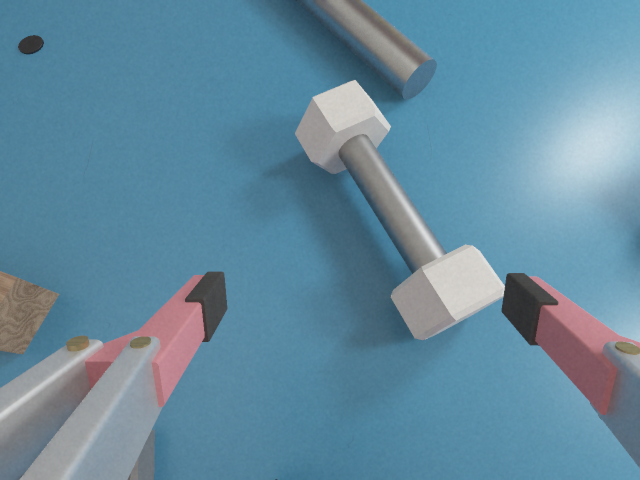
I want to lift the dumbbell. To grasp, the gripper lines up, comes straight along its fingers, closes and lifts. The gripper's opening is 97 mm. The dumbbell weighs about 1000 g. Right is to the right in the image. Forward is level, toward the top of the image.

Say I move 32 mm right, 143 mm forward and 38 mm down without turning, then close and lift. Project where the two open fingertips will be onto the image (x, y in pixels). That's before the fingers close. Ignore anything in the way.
(319, 69) and (488, 67)

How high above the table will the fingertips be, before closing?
81 mm

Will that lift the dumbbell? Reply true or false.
false

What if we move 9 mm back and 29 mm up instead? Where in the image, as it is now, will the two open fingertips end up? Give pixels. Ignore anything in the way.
(196, 293) and (552, 295)

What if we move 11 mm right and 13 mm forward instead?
(258, 255) and (526, 256)
